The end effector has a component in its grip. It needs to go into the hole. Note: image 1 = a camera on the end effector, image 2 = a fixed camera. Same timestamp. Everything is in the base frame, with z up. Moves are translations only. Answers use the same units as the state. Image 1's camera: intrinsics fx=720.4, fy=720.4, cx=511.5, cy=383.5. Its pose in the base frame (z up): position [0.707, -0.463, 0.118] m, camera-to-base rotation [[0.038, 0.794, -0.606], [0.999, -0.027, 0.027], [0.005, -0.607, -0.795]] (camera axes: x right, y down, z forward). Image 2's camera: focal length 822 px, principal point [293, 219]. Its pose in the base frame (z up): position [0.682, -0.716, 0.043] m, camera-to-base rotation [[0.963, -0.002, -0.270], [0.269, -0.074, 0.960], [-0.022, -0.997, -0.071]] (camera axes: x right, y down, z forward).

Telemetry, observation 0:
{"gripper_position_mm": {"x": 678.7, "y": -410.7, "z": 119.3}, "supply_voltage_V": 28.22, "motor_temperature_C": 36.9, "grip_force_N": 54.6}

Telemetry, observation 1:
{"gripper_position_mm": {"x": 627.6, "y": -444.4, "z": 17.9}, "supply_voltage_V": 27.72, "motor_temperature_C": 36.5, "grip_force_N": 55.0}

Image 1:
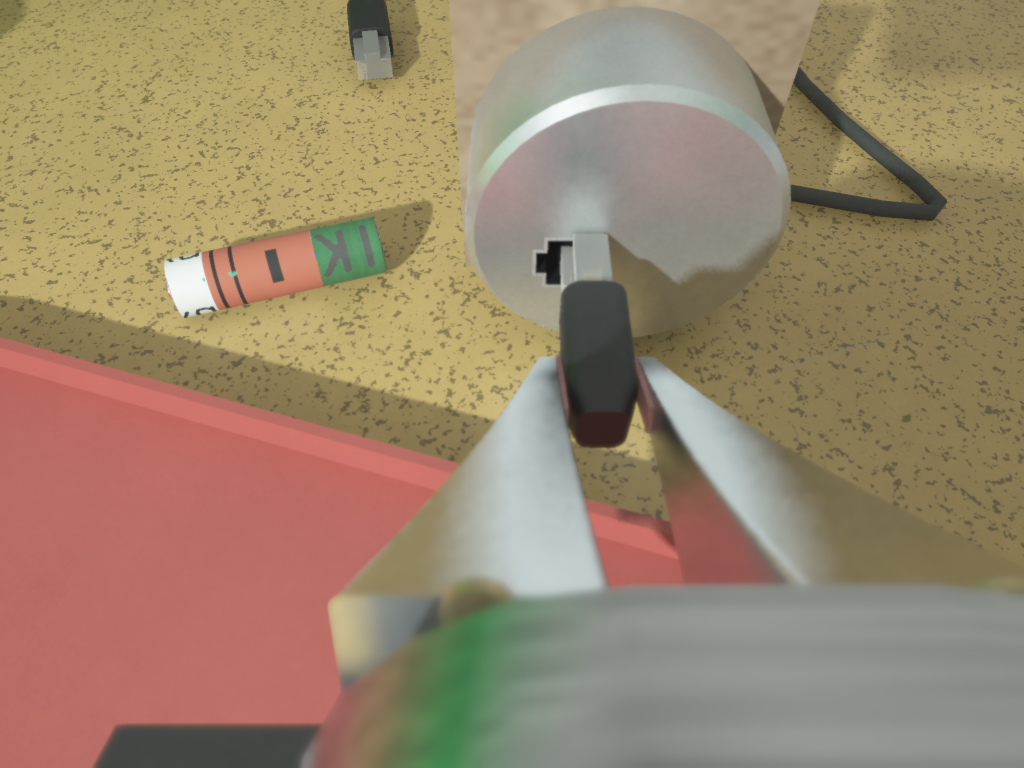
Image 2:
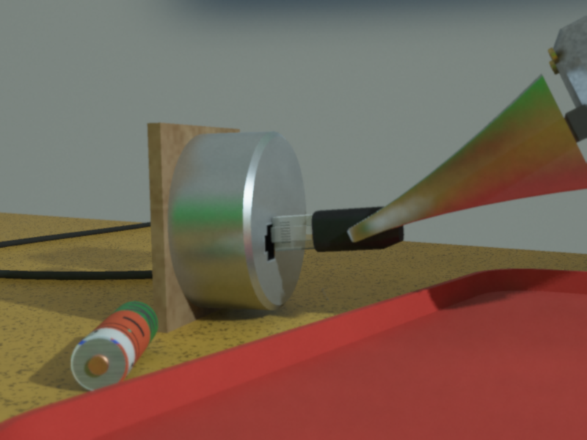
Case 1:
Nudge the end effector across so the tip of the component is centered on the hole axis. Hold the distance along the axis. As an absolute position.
{"x": 627.4, "y": -449.1, "z": 15.4}
